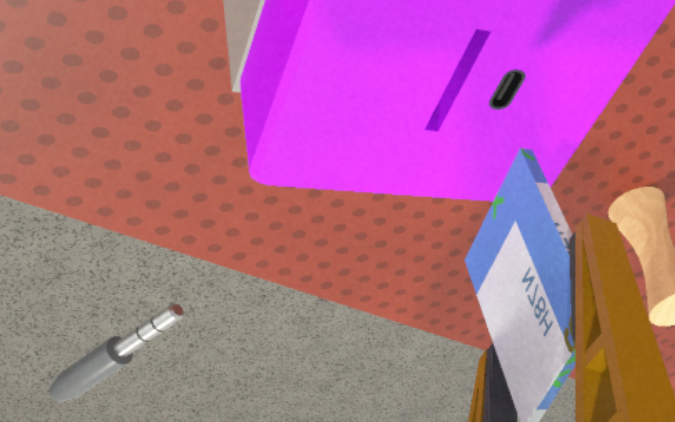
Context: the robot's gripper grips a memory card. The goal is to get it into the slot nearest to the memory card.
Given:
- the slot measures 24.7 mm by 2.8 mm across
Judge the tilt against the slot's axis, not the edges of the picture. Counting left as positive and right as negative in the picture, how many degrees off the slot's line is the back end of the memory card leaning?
-3°

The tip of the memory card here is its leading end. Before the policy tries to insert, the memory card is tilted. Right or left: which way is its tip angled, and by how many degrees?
Left, 3 degrees

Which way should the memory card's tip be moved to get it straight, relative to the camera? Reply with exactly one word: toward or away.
toward

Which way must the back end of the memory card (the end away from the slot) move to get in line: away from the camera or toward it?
Away from the camera
